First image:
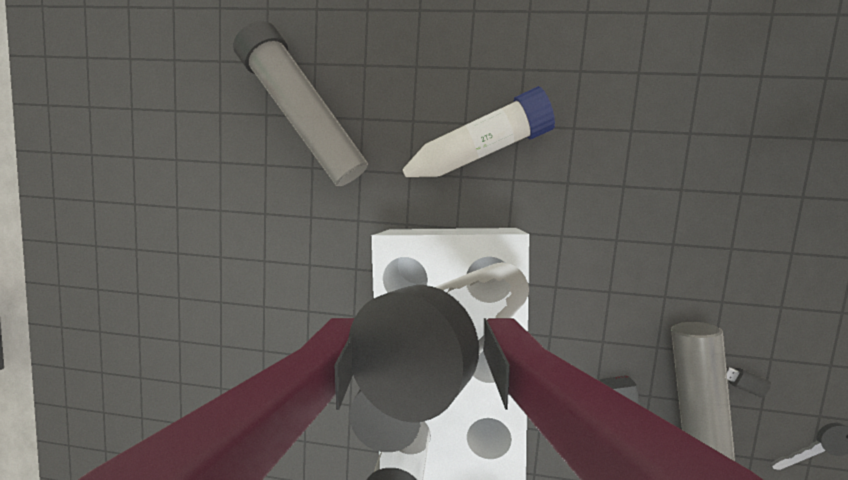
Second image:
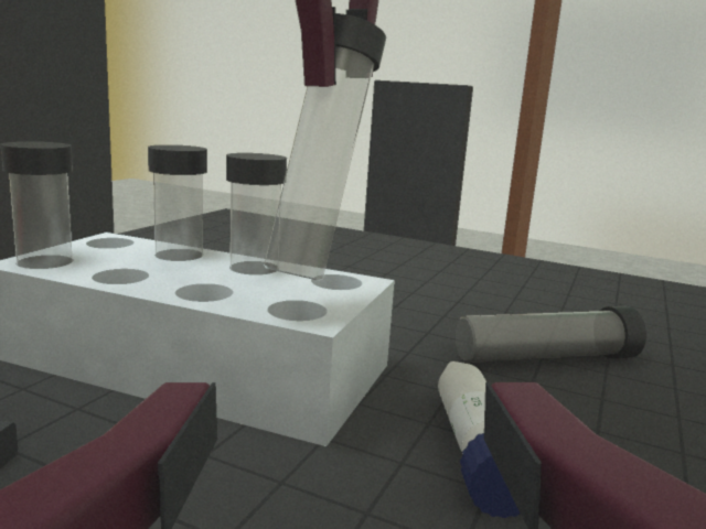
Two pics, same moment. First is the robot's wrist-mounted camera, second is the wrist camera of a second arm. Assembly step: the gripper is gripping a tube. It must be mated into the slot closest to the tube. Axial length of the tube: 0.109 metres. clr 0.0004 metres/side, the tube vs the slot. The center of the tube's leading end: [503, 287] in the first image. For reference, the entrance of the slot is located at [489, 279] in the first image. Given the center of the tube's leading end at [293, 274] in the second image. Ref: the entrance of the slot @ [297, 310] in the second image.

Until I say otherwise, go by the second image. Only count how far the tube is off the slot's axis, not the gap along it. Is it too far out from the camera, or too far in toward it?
Too far in toward the camera, 5.3 mm.

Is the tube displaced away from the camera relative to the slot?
No

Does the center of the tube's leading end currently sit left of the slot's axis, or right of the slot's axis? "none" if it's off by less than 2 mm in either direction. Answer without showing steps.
left

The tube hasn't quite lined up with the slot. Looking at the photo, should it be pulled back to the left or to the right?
It should be pulled back to the right.

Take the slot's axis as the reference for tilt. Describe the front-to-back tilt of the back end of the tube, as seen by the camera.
Leaning away from the camera

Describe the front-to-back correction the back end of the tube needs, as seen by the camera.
Leaning toward the camera

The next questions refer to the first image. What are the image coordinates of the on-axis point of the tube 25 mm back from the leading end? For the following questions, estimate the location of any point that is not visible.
[490, 296]

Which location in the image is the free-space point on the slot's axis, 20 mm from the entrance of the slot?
[491, 288]

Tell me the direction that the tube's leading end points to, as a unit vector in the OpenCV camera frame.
[0.42, -0.04, 0.90]

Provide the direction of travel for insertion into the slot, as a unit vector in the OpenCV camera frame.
[0.11, -0.12, 0.99]

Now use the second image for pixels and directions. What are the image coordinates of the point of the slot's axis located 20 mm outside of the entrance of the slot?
[299, 267]

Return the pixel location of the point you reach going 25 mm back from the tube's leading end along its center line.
[306, 218]

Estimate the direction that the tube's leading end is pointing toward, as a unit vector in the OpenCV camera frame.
[-0.23, 0.97, -0.02]

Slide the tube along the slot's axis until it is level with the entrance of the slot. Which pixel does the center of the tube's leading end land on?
[291, 314]

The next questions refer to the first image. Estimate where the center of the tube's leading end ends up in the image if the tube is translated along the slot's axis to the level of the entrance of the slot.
[499, 280]
